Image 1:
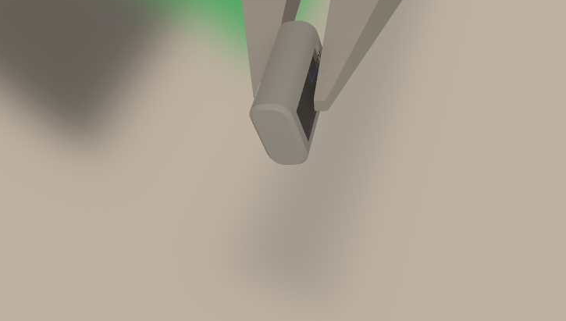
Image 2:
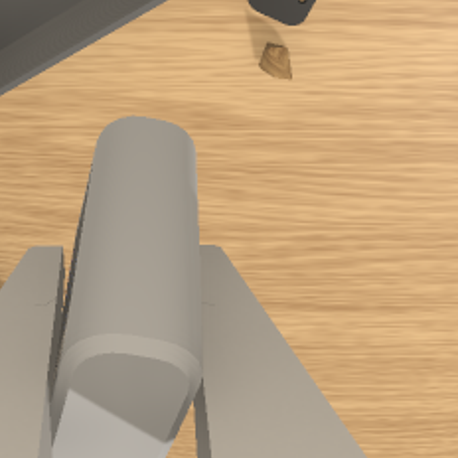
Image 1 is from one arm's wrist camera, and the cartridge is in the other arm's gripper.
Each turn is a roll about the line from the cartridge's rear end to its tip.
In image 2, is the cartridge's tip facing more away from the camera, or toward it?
away

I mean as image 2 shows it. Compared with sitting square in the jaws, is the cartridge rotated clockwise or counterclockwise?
clockwise

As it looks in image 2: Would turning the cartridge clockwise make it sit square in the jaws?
no

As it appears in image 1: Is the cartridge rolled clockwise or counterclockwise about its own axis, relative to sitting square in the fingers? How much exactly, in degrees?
12° counterclockwise

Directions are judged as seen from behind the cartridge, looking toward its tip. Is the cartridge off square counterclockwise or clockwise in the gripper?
clockwise
